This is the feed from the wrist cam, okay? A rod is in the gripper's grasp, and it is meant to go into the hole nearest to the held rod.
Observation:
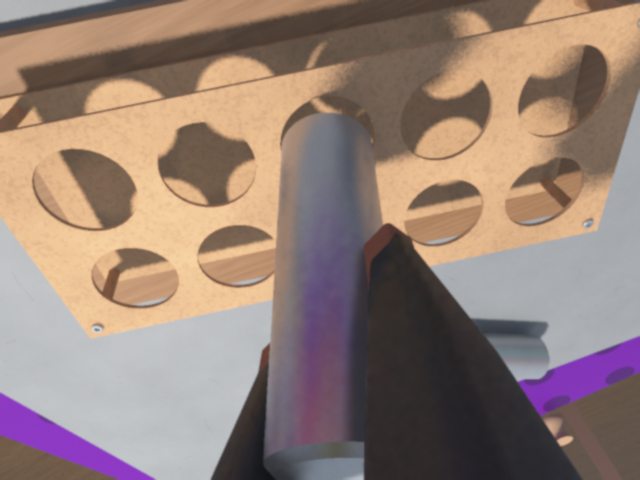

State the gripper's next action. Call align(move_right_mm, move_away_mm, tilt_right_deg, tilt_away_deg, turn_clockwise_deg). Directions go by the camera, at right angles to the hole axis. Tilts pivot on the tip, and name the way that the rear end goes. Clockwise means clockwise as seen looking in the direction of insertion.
align(0.8, 1.1, 11, -10, 0)
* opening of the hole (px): (327, 142)
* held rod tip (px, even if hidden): (326, 146)
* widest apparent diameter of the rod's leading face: 77 px
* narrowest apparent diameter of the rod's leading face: 61 px
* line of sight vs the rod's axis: 39 degrees
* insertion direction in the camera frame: [-0.15, -0.61, 0.78]
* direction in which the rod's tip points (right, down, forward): [-0.02, -0.77, 0.64]
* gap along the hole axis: 0.44 cm
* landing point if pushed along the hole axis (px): (324, 140)
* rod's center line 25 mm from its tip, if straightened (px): (340, 188)
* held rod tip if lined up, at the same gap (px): (330, 148)
